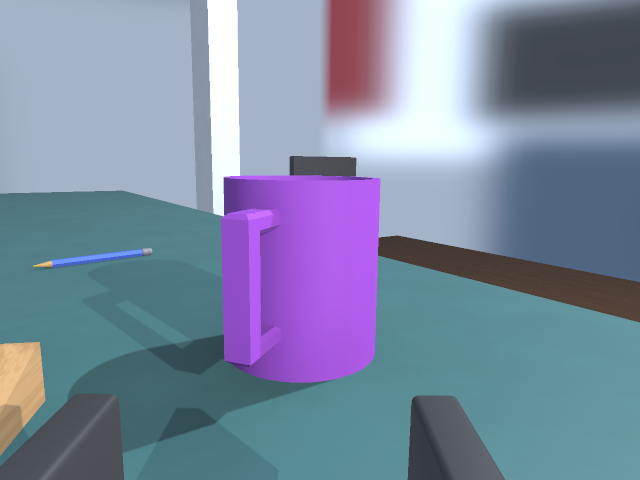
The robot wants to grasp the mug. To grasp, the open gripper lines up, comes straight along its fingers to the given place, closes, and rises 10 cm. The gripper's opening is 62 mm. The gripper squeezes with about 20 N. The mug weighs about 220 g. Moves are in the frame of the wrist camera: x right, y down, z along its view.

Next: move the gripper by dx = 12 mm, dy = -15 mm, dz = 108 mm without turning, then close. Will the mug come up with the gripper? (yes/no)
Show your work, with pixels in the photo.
Open fingertips: [251, 301] and [387, 302]
Their height above the table: 37 mm
Way in: a finger hits the mug at [237, 299].
Answer: no

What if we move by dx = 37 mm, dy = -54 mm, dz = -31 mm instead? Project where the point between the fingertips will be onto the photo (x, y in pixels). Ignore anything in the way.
[489, 174]
